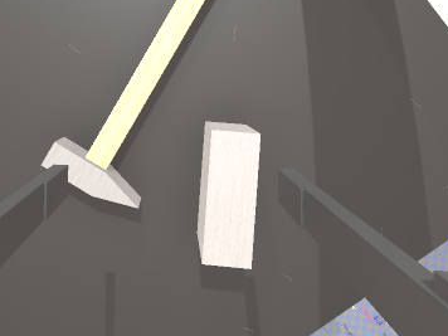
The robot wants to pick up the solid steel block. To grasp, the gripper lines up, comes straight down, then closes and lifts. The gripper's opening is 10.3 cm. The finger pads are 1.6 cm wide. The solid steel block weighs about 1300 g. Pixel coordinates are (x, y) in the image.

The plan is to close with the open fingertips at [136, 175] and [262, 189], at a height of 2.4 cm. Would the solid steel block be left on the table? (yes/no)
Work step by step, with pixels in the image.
Way in: clear.
The fingers overlap it by 2.2 cm from their tips.
Width at the pads: 3.6 cm
Once gripped, the pads press on it head-on.
Weight: about 1300 g
Center of mass: [225, 187], 0.3 cm horizontally from the middle of where it's gripped
The pads can hold that.
Answer: no
